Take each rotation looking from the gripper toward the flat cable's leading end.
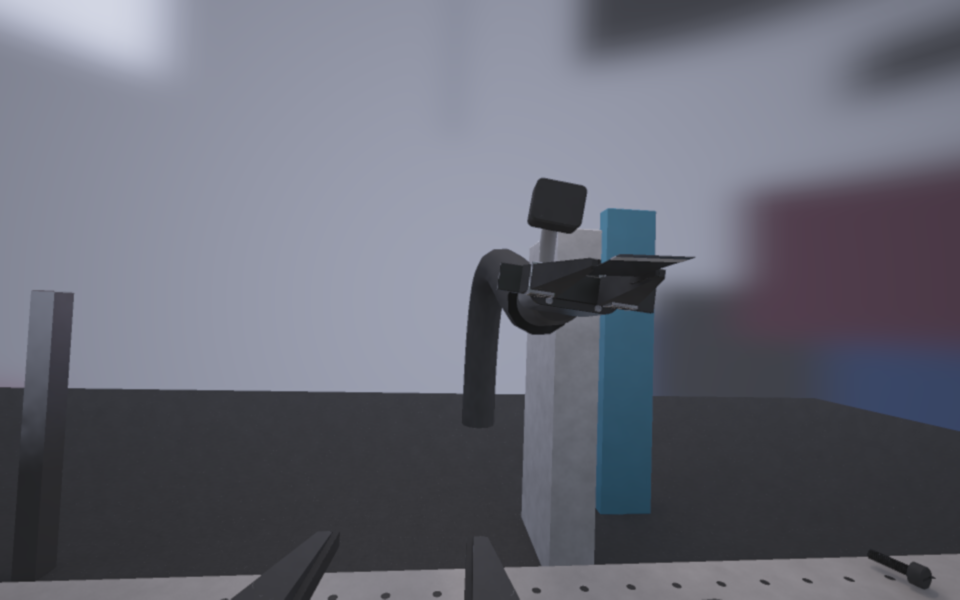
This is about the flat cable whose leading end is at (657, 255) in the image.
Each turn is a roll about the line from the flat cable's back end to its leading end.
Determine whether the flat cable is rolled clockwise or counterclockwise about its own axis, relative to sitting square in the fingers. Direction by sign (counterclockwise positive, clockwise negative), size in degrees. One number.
-7

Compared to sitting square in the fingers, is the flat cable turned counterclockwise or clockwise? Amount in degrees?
7° clockwise
